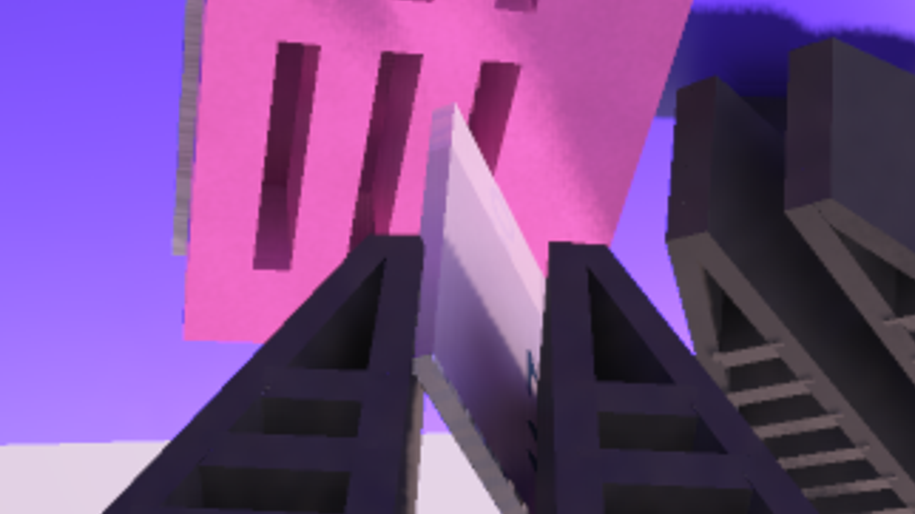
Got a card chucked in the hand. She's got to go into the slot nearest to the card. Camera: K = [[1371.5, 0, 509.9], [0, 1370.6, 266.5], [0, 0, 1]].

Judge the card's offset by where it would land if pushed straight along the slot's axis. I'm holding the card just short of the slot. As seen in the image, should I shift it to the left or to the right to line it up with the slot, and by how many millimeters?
To the left, 1.5 mm
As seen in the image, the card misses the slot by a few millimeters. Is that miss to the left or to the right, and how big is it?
To the right, 1.5 mm
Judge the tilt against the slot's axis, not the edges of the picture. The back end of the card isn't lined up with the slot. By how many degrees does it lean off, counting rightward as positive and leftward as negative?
-9°
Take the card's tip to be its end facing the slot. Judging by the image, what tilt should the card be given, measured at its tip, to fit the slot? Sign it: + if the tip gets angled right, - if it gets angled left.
-9°
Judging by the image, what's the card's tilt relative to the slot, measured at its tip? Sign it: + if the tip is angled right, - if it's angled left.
9°
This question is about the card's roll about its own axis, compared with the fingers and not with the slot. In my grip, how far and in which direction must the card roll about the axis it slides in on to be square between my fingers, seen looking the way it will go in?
25° clockwise
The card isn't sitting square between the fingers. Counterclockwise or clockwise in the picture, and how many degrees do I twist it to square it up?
Clockwise, 25°
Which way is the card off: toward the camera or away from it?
Away from the camera, 2.2 mm.
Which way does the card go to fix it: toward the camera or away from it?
Toward the camera, 2.2 mm.
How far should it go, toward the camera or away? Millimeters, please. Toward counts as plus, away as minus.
+2.2 mm
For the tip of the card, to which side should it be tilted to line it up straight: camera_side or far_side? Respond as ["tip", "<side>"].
["tip", "camera_side"]
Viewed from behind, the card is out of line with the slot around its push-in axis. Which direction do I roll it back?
Clockwise
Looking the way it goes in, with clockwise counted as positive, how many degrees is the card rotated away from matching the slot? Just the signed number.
-34
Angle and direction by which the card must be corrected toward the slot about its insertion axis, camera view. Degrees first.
34° clockwise
